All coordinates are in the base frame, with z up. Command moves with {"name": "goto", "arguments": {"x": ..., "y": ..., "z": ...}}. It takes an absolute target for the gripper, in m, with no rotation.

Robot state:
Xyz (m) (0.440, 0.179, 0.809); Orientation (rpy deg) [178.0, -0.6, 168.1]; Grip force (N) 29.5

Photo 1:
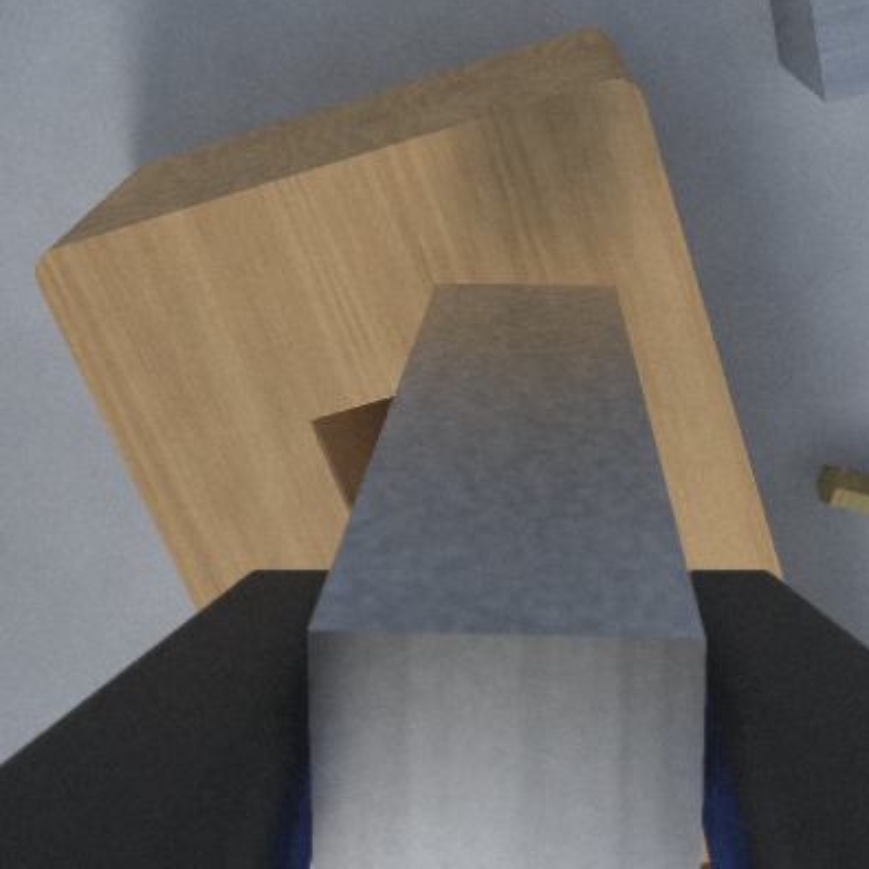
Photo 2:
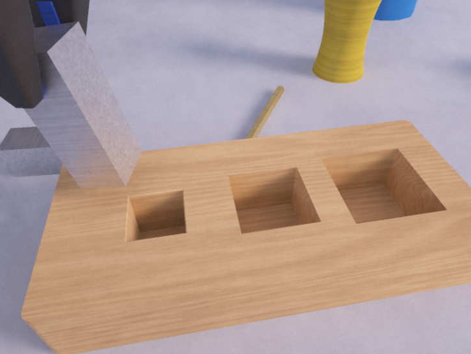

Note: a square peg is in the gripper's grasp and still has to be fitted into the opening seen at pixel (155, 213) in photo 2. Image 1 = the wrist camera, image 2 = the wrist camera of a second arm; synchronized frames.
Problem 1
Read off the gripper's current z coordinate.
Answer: 0.809 m
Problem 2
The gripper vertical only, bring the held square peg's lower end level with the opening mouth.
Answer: {"name": "goto", "arguments": {"x": 0.440, "y": 0.179, "z": 0.799}}
